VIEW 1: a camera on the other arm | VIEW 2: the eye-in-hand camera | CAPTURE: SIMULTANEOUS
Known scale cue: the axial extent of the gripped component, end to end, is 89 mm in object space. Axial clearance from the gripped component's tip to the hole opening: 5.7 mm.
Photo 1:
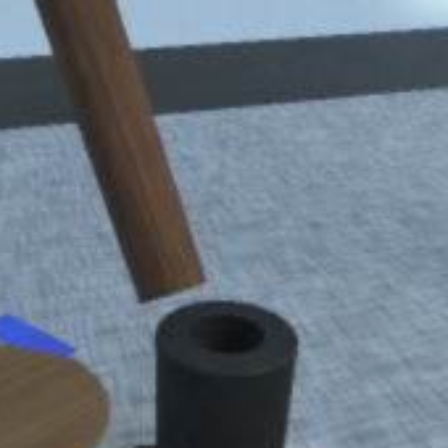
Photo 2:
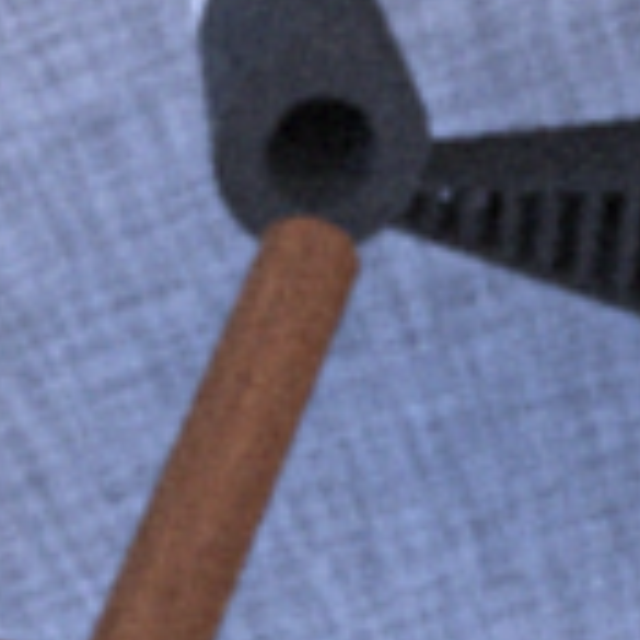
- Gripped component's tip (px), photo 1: (173, 293)
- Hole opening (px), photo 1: (227, 333)
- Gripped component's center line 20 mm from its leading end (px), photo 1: (131, 167)
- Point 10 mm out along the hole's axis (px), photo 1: (231, 277)
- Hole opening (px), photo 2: (321, 154)
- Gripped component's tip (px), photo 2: (310, 256)
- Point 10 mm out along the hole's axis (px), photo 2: (331, 190)
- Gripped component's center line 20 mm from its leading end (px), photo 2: (251, 398)
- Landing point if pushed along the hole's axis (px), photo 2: (305, 235)
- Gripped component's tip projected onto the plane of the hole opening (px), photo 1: (173, 324)

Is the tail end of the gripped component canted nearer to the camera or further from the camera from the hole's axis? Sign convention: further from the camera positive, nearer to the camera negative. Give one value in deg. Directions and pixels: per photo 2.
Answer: 17

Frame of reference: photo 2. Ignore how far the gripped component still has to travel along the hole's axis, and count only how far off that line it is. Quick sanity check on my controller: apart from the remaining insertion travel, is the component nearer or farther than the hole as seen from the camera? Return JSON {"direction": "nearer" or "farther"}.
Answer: {"direction": "farther"}

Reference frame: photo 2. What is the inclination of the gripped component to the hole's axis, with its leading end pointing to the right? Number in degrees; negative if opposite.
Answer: 27

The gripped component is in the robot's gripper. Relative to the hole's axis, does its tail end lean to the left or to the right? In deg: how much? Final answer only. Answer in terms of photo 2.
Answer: 27 degrees left

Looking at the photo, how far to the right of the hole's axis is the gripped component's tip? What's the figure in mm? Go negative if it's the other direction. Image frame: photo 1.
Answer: -9

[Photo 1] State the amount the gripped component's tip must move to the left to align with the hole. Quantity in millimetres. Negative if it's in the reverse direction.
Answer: -9
